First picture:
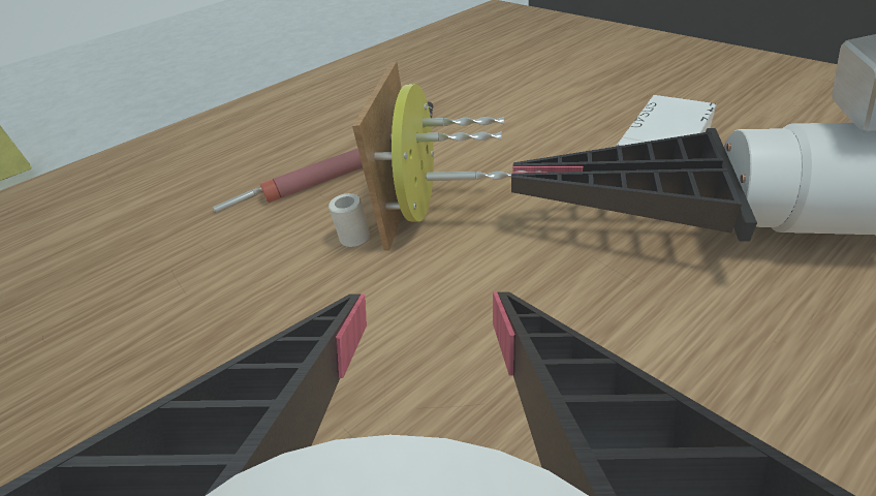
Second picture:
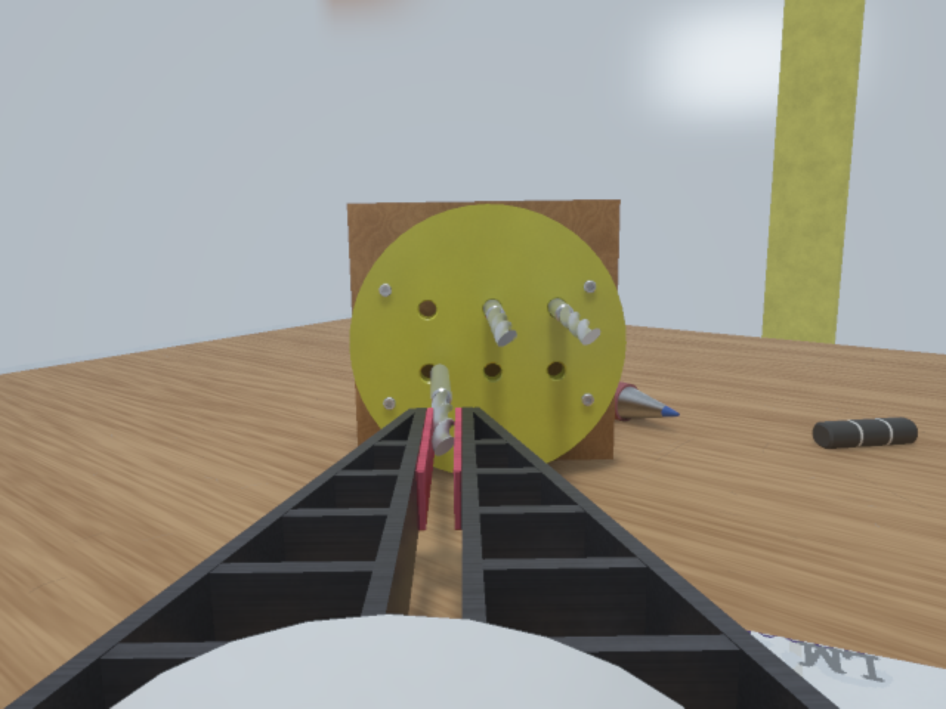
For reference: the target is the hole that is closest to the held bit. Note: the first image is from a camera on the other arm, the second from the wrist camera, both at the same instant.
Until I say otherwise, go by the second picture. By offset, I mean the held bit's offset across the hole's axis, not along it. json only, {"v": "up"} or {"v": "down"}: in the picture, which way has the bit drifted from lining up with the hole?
{"v": "up"}
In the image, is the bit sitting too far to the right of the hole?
Yes
